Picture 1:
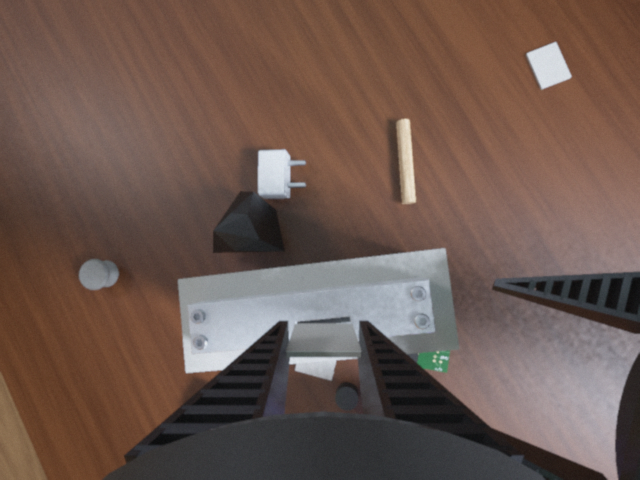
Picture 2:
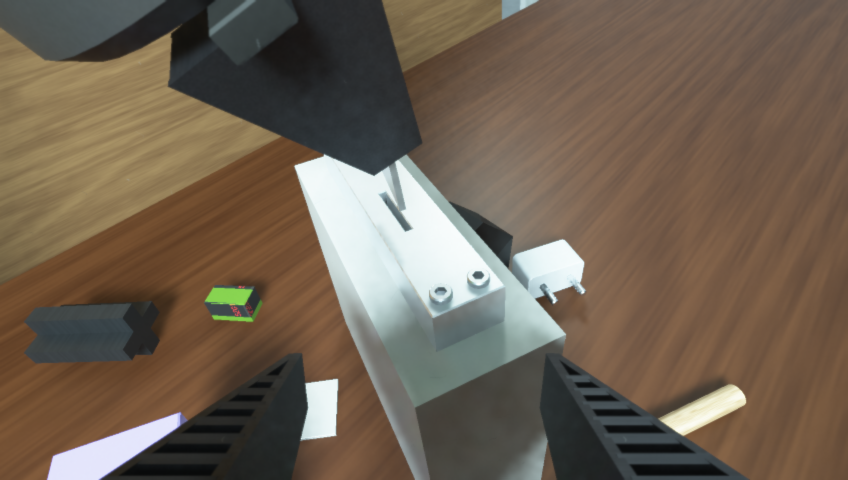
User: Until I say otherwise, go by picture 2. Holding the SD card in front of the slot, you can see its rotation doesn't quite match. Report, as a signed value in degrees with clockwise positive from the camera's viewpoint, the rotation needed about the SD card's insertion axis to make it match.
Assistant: -6.9 degrees
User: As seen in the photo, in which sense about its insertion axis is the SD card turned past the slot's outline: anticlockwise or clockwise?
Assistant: clockwise
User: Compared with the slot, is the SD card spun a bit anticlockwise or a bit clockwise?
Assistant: clockwise
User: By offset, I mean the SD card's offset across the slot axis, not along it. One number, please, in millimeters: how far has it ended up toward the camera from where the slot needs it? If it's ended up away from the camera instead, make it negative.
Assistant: +1.3 mm
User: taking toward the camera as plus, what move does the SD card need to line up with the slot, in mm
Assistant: -1.3 mm
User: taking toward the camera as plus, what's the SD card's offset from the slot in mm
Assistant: +1.3 mm
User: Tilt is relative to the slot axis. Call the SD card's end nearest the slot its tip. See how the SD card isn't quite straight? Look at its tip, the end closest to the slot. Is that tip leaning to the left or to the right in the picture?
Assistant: Right
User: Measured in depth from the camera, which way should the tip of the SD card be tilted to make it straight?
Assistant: Toward the camera
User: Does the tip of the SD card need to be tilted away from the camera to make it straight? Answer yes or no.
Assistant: no
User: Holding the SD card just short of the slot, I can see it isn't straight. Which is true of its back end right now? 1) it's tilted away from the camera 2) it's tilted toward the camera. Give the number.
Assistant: 2
